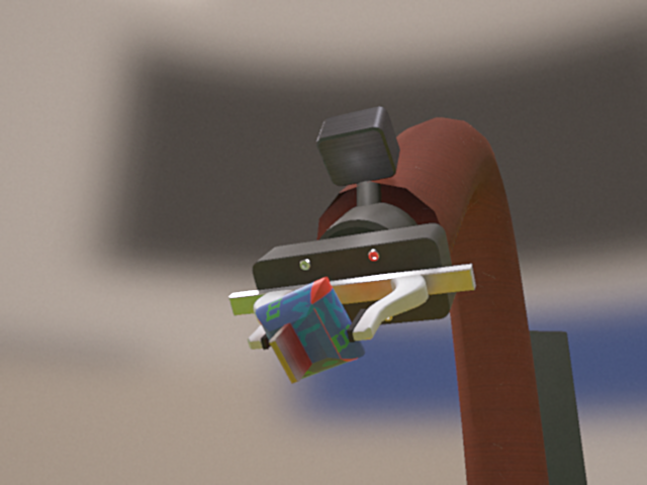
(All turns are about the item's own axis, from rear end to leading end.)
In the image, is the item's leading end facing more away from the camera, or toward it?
toward
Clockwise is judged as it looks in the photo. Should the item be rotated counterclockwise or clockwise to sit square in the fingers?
clockwise
